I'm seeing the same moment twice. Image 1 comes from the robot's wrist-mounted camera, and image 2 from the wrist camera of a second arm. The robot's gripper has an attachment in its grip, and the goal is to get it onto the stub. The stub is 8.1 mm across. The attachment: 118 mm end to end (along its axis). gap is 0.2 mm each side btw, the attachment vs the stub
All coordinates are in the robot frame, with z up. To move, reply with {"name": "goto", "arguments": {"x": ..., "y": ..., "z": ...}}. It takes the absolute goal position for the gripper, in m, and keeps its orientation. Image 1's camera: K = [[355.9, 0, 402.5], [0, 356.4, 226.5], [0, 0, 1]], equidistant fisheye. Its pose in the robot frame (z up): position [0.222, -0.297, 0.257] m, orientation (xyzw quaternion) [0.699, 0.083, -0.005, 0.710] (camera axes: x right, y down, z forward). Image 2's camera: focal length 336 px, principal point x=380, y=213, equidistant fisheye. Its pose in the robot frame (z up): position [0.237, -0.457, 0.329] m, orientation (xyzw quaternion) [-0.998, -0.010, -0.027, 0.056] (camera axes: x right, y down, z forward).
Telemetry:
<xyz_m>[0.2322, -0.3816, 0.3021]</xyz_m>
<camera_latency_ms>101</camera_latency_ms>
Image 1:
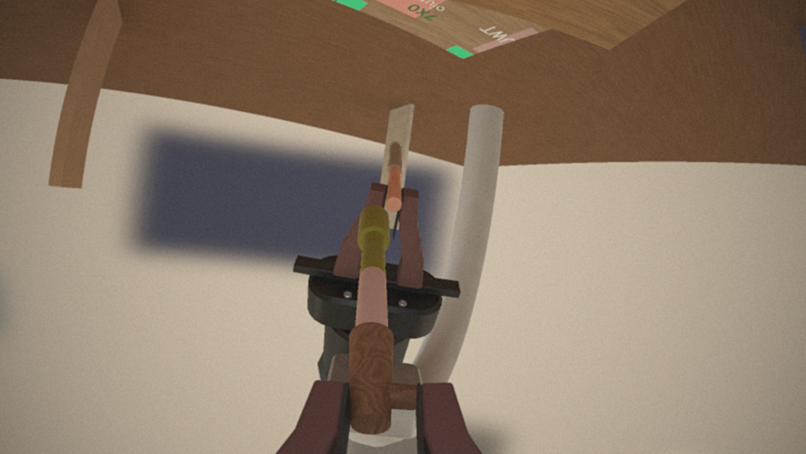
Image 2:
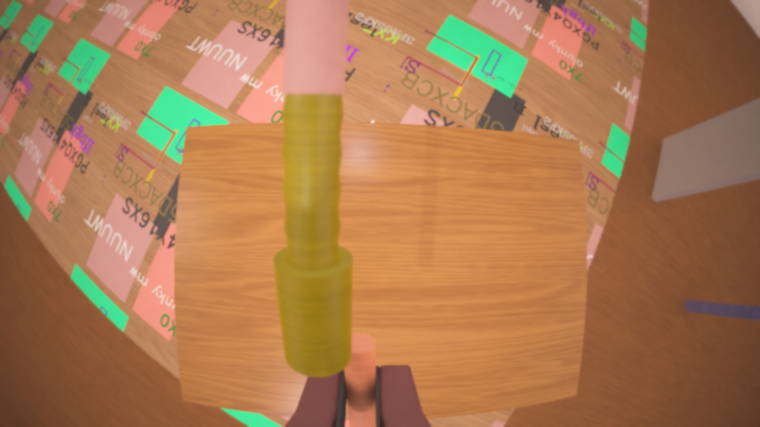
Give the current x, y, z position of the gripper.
[0.2322, -0.3816, 0.3021]

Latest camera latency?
101 ms

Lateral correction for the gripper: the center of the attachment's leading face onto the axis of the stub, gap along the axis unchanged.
{"name": "goto", "arguments": {"x": 0.2411, "y": -0.3781, "z": 0.2951}}
